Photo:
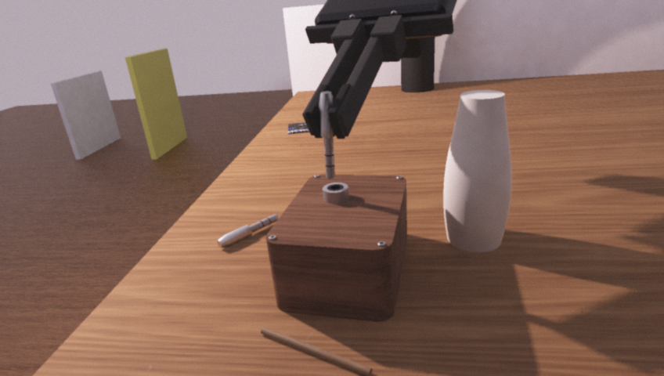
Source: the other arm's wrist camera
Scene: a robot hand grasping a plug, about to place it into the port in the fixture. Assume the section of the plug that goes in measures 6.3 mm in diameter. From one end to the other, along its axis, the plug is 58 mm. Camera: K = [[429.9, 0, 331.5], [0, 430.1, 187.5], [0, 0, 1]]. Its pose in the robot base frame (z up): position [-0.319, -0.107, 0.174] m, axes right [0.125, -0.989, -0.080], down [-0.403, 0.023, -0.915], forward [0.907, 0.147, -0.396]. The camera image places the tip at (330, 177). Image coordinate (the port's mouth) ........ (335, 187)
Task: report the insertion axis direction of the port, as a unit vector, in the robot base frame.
[0.00, 0.00, -1.00]
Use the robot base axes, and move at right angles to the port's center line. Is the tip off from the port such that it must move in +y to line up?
no
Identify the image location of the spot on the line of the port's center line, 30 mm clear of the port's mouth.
(331, 145)
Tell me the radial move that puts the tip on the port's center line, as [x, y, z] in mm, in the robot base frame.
[-0.6, -2.9, 0.0]
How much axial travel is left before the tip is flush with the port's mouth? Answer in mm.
7.0 mm
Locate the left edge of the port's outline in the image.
(330, 187)
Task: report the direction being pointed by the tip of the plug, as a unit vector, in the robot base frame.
[0.01, 0.04, -1.00]
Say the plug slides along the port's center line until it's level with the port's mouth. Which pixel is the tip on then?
(331, 187)
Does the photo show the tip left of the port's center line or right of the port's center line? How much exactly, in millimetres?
left, 2.7 mm
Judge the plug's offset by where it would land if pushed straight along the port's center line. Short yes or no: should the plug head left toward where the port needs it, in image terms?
No
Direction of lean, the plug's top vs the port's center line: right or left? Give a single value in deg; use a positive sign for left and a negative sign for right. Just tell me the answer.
-1.9
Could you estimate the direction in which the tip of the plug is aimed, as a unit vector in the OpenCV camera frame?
[0.05, 0.91, 0.41]
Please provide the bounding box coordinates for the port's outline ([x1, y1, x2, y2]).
[330, 185, 340, 189]
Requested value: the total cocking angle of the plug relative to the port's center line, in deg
2.1 degrees
